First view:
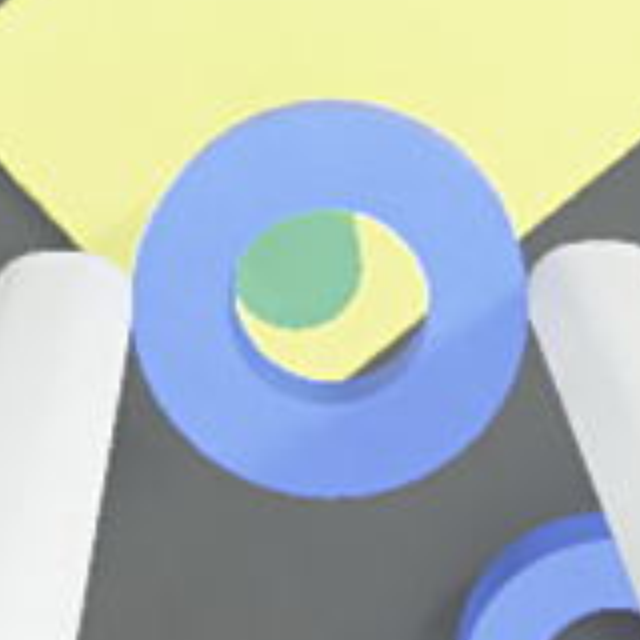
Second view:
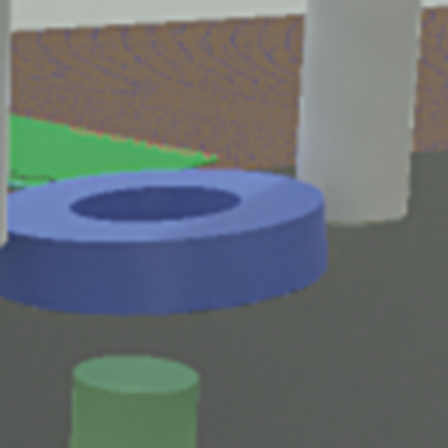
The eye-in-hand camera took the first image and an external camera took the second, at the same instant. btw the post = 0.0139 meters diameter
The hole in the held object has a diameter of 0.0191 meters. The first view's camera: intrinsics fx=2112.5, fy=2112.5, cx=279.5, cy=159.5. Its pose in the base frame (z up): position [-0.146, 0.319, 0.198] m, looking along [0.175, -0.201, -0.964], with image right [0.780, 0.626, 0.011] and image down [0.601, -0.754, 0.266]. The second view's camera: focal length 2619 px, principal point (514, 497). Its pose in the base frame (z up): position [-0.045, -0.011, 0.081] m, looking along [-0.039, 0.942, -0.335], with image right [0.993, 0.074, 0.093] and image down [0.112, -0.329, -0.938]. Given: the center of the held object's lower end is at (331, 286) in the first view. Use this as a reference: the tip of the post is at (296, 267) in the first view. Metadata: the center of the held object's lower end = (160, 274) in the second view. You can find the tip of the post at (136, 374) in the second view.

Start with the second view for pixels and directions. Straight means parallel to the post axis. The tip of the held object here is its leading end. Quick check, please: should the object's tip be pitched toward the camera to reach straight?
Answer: No
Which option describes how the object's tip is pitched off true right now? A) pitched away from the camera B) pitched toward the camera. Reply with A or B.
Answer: B
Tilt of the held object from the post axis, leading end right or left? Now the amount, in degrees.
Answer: 6° right
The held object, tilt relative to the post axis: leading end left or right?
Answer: right
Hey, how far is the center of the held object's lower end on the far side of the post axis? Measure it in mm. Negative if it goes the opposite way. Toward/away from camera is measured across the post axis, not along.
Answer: 3.0
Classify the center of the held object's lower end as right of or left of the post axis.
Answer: right
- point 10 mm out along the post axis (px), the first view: (298, 299)
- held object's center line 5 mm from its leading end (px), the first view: (329, 299)
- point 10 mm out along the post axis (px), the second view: (140, 288)
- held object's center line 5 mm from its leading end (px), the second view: (157, 230)
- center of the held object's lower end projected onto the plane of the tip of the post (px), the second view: (155, 367)
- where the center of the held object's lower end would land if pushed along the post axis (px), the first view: (328, 252)
